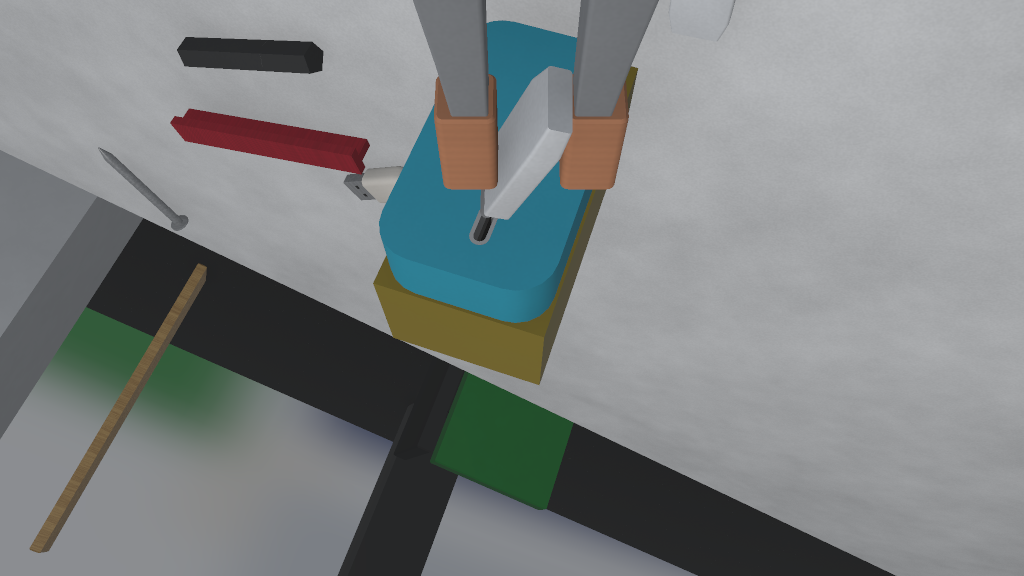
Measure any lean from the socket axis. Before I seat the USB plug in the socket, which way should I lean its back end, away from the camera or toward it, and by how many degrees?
Away from the camera, by 9 degrees.
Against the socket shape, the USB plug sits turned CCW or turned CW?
CCW
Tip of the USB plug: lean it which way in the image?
Right
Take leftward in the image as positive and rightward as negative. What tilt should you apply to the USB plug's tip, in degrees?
-19°
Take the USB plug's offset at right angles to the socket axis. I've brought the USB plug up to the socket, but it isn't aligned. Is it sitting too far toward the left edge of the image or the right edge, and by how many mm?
The right edge, 0.7 mm
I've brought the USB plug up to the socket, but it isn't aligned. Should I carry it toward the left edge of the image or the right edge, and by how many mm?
The left edge, 0.7 mm
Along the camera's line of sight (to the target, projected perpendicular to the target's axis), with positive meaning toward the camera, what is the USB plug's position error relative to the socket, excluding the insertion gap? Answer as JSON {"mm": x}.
{"mm": 2.1}
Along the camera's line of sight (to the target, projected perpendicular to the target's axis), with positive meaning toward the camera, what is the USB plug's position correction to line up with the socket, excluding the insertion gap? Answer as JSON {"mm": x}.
{"mm": -2.1}
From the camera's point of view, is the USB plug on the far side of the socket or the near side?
The near side
